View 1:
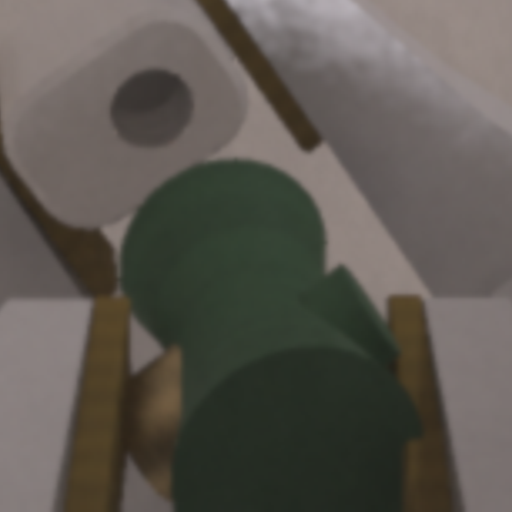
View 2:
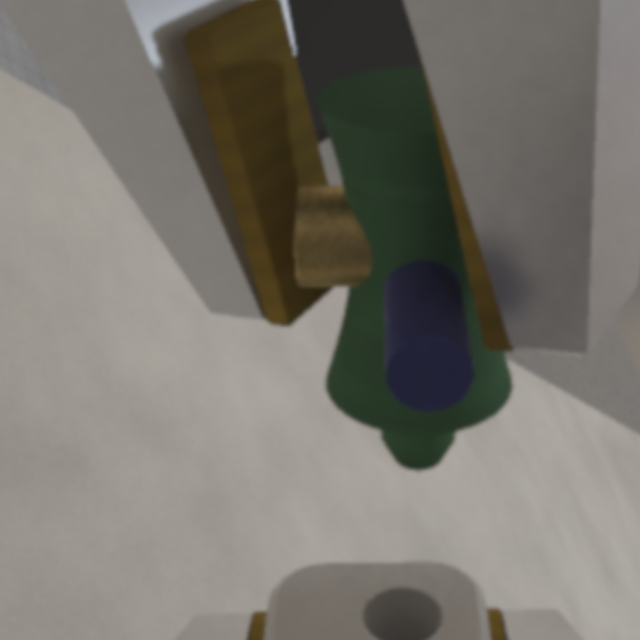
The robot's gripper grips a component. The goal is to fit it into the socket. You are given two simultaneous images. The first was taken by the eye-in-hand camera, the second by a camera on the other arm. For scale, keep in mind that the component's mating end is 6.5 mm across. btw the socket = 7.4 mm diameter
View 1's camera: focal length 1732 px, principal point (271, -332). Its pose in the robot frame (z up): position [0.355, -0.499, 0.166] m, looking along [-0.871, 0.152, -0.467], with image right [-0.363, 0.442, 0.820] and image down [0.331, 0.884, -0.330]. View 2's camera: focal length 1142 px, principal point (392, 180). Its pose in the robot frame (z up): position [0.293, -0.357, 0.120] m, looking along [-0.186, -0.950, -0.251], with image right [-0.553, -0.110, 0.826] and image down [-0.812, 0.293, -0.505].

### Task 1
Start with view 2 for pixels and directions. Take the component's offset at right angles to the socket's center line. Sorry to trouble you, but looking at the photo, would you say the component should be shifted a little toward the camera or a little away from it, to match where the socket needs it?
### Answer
away

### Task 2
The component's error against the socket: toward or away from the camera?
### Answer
Toward

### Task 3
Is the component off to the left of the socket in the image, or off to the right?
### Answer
It's off to the right.
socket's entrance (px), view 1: (152, 109)
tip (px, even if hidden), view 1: (206, 208)
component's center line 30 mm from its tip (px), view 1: (290, 441)
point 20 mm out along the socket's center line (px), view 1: (189, 218)
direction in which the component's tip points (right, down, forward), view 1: [-0.21, -0.17, 0.96]
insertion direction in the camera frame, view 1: [-0.21, -0.17, 0.96]
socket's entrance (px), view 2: (402, 614)
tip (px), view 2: (418, 455)
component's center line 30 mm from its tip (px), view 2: (421, 128)
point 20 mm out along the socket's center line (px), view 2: (403, 435)
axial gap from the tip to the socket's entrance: 18.6 mm
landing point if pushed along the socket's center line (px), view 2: (416, 622)
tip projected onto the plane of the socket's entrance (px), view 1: (170, 108)

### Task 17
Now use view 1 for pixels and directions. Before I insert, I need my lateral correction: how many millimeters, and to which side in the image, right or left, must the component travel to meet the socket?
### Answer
1.5 mm, left

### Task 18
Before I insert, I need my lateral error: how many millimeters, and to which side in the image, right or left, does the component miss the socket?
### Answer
1.5 mm, right

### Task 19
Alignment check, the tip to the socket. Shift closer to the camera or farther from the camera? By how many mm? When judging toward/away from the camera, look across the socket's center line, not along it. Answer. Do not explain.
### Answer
closer, 0.6 mm

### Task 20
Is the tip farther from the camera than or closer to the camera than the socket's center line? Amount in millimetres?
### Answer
farther, 0.6 mm
